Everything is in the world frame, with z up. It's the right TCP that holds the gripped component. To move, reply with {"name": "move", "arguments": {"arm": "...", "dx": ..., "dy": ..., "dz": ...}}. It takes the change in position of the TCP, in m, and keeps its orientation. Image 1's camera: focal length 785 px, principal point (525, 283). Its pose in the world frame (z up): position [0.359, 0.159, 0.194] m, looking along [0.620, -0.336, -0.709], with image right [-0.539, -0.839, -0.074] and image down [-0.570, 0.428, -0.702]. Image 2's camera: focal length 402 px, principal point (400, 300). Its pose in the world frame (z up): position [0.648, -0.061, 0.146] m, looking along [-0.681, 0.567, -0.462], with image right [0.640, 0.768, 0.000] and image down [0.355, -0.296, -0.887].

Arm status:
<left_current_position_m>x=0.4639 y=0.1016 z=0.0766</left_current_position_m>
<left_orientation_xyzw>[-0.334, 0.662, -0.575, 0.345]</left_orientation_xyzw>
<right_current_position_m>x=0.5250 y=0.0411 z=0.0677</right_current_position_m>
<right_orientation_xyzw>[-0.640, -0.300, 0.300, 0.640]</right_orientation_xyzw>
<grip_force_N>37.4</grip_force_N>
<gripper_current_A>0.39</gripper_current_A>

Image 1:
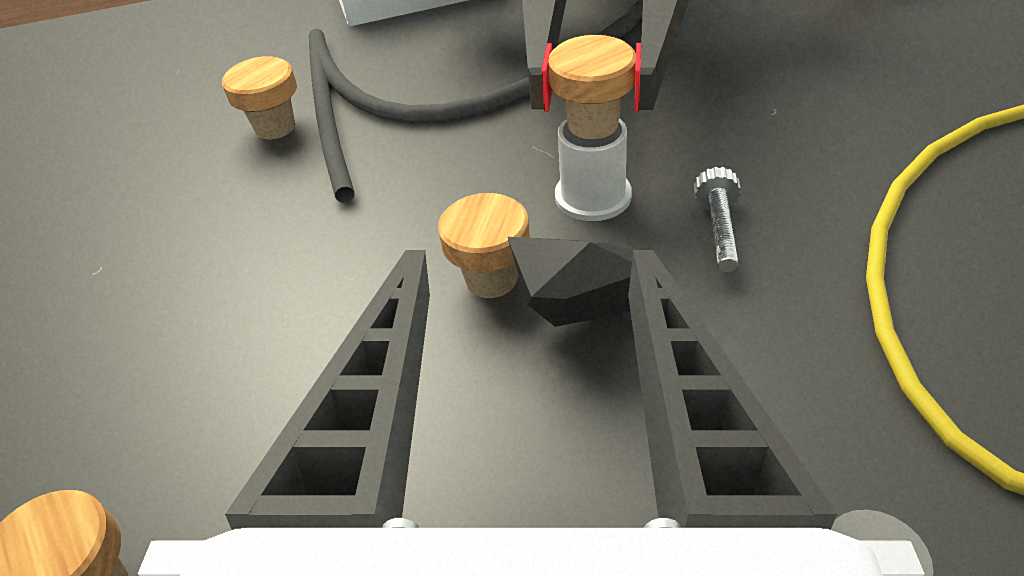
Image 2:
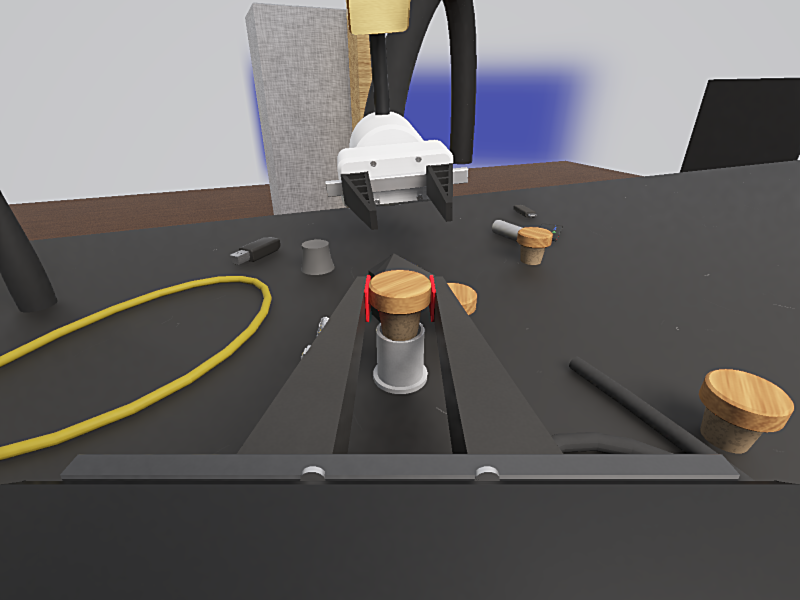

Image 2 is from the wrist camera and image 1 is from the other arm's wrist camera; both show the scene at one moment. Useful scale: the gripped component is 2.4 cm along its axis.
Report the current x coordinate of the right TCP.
0.5250 m
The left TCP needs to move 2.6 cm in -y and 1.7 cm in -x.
{"name": "move", "arguments": {"arm": "left", "dx": -0.0170, "dy": -0.0260, "dz": 0.0000}}
